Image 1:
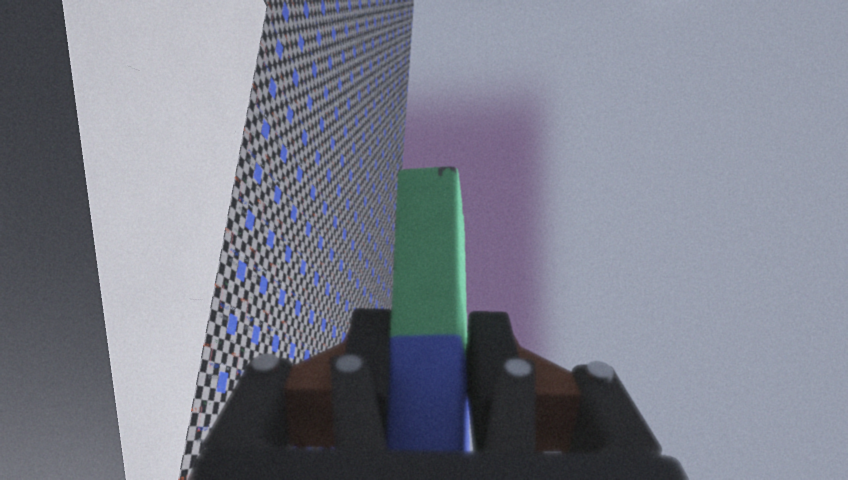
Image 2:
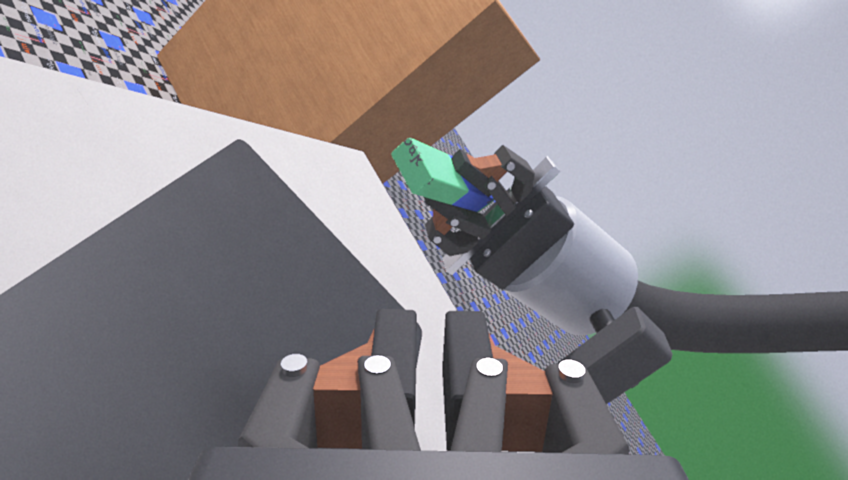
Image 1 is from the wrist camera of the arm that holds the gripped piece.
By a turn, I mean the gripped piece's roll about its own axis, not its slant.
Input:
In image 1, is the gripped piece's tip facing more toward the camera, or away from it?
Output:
Away

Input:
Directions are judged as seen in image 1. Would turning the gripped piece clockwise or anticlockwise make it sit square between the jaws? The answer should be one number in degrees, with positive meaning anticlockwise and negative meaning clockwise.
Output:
-9

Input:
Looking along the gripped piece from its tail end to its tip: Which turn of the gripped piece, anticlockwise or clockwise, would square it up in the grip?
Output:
Clockwise

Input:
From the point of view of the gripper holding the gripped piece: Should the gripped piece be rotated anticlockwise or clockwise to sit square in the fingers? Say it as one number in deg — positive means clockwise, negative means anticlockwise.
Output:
9

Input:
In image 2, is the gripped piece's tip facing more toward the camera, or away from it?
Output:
Toward
